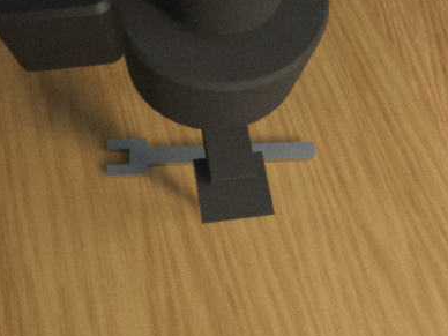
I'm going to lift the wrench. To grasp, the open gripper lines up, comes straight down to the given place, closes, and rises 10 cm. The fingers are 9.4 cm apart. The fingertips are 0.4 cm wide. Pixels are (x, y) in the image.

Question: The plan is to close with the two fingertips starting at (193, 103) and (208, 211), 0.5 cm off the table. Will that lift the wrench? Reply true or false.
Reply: true
